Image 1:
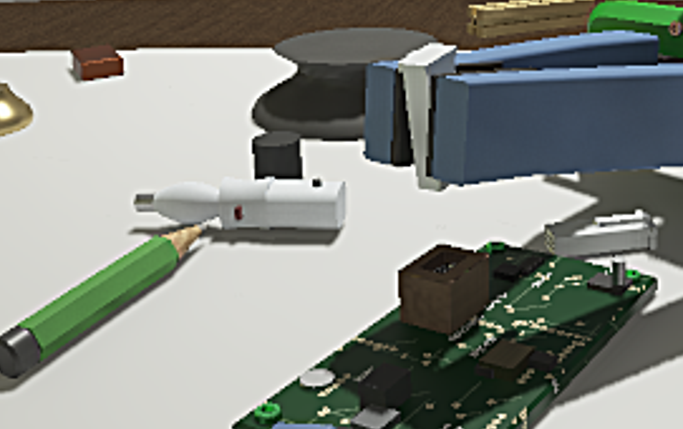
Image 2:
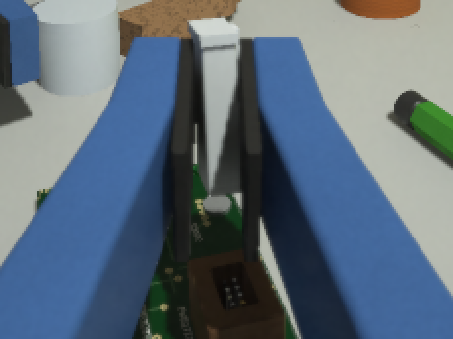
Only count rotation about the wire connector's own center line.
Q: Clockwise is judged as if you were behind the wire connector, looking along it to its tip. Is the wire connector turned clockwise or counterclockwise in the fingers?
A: Counterclockwise

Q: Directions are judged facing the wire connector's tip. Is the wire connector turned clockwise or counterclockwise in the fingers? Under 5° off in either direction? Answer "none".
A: Clockwise

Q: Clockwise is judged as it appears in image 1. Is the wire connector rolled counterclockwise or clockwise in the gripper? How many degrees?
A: 12° counterclockwise

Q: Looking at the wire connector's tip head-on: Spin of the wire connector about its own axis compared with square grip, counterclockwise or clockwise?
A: Clockwise
